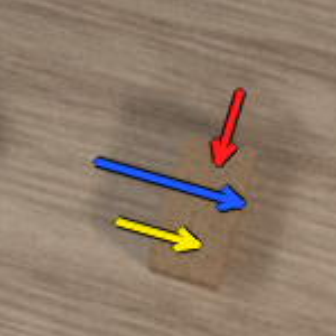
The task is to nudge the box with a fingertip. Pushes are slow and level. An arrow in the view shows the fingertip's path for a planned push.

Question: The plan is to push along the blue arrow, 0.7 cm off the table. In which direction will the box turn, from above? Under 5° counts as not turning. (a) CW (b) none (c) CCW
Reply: a
